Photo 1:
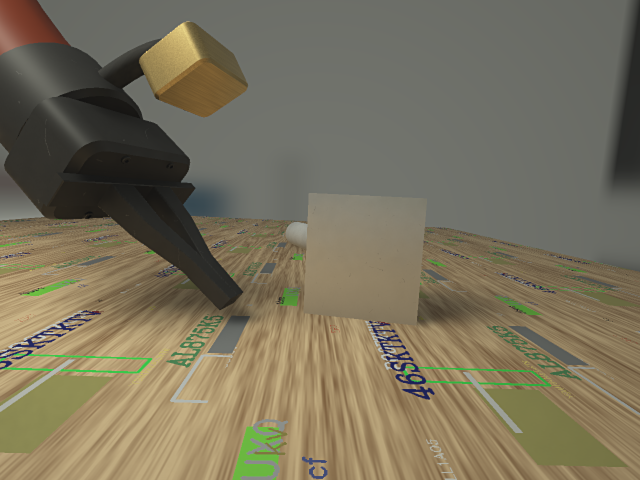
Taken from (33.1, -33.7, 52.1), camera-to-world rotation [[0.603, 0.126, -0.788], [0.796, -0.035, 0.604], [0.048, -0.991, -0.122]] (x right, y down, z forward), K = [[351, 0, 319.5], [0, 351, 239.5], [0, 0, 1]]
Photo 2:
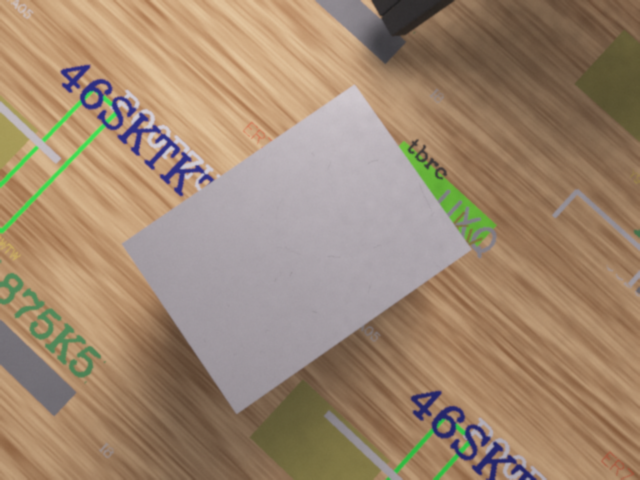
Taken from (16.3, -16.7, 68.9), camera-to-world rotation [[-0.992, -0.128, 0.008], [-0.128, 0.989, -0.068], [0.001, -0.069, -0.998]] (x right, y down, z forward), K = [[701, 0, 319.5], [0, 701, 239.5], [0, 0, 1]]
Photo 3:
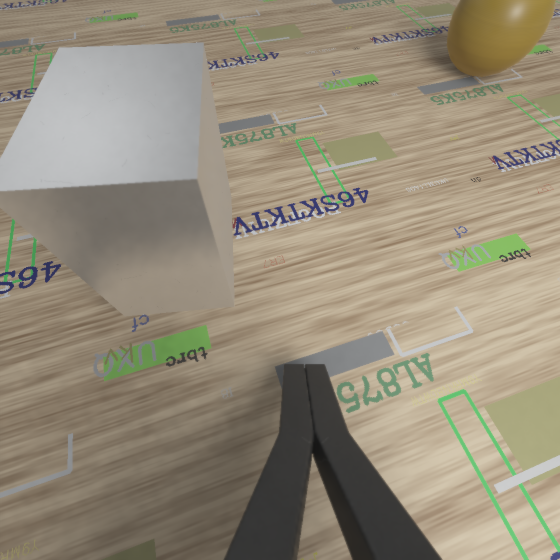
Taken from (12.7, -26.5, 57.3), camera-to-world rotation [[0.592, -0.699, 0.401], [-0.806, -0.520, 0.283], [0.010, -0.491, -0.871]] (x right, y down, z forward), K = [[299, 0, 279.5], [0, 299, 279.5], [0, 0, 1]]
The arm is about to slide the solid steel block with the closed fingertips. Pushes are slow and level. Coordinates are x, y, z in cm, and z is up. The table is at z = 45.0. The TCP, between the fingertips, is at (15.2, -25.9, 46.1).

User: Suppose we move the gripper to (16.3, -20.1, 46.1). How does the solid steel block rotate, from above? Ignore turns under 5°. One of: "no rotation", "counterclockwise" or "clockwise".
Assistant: no rotation
